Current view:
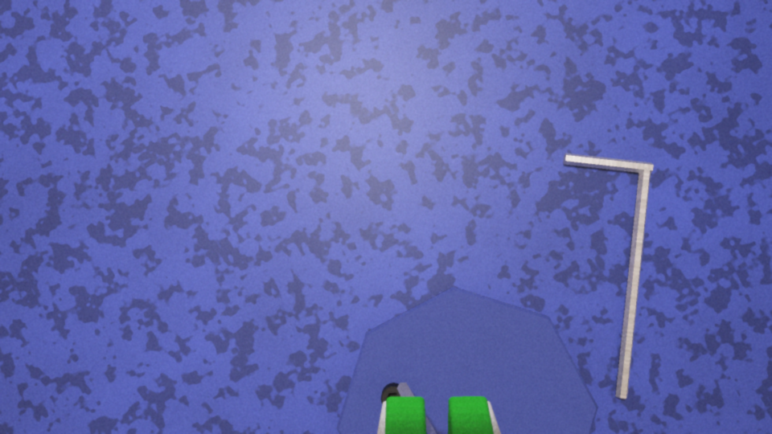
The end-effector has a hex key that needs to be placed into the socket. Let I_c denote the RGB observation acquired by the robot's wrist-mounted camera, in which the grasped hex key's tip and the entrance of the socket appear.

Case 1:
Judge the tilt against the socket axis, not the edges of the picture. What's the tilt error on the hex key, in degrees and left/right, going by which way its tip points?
8° left
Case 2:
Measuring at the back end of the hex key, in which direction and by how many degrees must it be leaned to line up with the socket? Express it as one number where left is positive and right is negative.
+8°
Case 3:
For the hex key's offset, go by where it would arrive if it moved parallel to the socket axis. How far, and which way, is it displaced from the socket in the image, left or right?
3.3 mm right
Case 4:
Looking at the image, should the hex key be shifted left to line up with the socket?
Yes
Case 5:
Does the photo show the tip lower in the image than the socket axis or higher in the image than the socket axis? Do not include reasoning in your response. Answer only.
higher
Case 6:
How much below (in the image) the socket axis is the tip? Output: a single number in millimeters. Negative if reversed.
-6.1
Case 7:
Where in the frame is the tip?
(403, 387)
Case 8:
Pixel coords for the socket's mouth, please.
(393, 399)
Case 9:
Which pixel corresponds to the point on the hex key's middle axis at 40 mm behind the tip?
(423, 426)
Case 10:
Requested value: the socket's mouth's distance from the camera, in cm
19.6 cm
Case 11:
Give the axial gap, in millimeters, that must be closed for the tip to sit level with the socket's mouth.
Can't tell exactly from nearly end-on: roughly 2 to 22 mm. A look from the side would settle it.
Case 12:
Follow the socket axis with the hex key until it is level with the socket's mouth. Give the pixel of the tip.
(403, 379)
